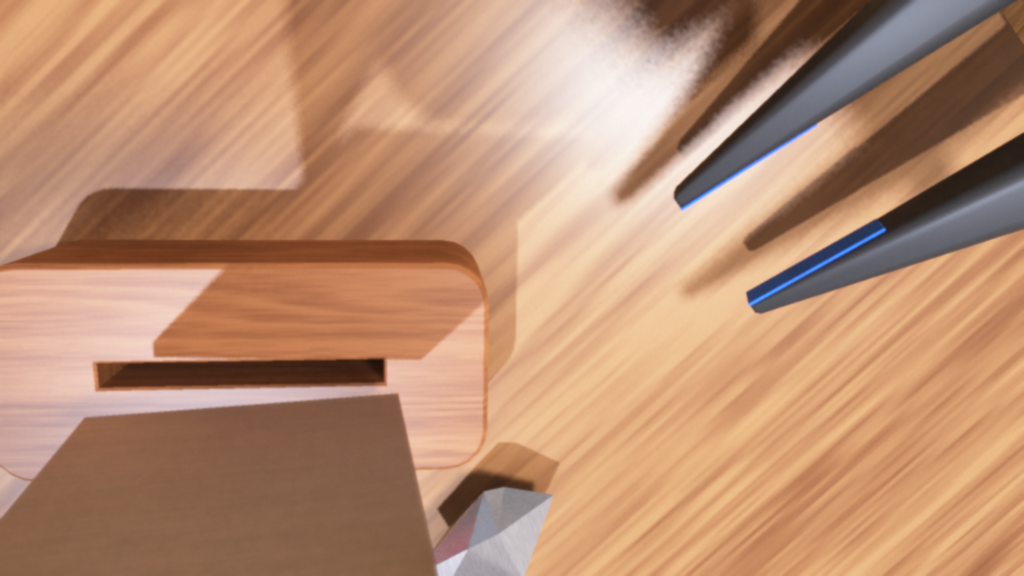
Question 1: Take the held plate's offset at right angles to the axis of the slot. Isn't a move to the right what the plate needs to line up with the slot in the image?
No
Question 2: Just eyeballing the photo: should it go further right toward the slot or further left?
It should go further left.
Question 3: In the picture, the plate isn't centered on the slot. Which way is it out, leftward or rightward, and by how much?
Rightward, 5.1 mm
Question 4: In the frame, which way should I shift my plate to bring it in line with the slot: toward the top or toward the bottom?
top
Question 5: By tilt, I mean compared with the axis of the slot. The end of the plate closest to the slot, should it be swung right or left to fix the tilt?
It should be swung right.
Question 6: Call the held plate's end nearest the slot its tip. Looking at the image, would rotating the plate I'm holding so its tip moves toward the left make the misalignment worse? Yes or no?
Yes
